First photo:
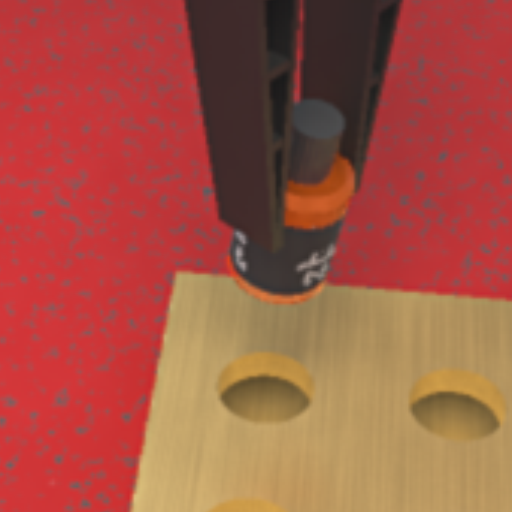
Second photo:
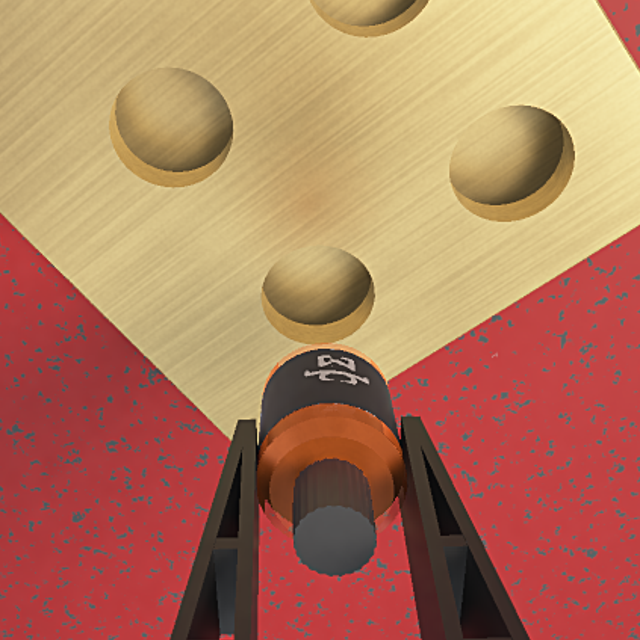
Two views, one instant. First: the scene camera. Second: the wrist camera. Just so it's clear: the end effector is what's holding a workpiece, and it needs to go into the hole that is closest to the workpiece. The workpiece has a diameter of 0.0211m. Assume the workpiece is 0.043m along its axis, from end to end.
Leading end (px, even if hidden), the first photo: [275, 272]
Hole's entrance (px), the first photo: [266, 387]
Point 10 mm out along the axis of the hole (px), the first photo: [267, 357]
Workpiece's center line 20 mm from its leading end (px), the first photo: [293, 205]
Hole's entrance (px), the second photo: [317, 296]
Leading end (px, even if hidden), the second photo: [325, 396]
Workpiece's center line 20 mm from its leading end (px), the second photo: [329, 454]
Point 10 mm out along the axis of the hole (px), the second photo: [320, 321]
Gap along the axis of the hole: 36 mm
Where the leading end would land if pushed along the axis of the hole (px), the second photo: [316, 293]
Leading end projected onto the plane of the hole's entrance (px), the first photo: [268, 388]

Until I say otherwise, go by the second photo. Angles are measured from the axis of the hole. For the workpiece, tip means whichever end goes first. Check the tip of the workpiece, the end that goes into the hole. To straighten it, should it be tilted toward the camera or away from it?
Toward the camera

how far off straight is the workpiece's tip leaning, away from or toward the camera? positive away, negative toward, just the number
+10°

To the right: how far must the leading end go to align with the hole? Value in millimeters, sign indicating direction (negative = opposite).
0

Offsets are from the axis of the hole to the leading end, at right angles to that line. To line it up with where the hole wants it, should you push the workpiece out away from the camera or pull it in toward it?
Push out

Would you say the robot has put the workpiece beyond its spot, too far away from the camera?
No

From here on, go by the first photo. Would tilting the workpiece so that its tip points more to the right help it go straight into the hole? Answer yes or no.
yes
